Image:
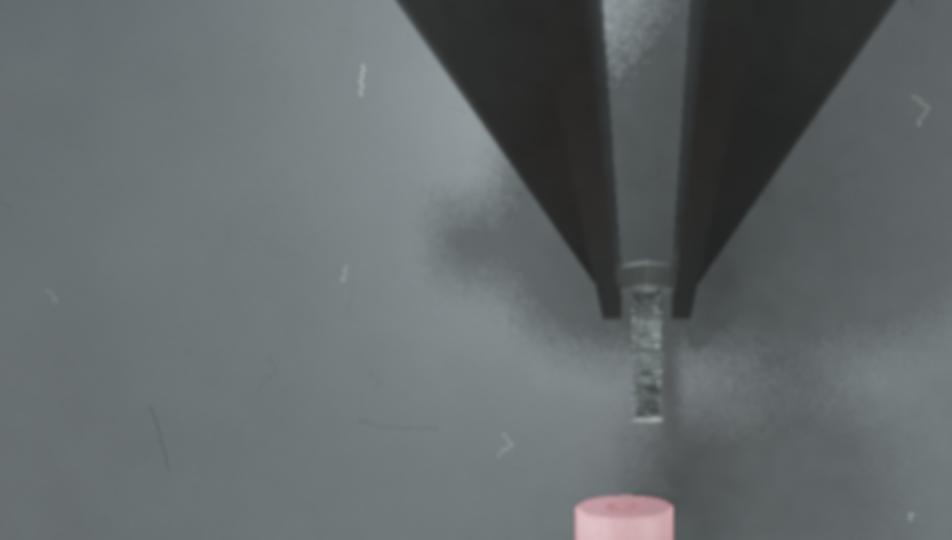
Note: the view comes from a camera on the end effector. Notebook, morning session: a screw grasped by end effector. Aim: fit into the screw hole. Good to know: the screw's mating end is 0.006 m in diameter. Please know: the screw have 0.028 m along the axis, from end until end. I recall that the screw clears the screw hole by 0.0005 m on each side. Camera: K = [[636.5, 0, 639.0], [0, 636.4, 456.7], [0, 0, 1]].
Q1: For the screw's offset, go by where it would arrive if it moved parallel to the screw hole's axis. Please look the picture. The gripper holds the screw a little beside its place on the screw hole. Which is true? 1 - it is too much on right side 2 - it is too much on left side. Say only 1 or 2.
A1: 1

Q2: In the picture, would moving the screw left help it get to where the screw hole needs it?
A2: Yes

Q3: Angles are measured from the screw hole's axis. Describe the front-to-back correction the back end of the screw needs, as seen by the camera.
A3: Leaning toward the camera
